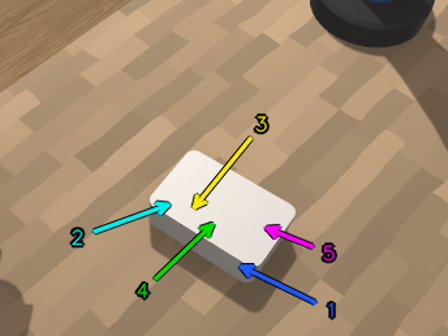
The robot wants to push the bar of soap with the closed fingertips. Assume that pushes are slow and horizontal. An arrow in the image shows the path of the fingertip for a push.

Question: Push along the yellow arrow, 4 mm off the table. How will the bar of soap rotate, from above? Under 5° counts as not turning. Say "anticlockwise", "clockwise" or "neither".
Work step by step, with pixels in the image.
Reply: The push goes from (250, 138) to (194, 207).
In the image, it goes mostly down.
The center of mass is at (219, 215). Projected to the push's height, it's at (218, 220).
The push's line passes left of the center of mass.
Pushing down, left of the center of mass, turns it counterclockwise.
Answer: anticlockwise
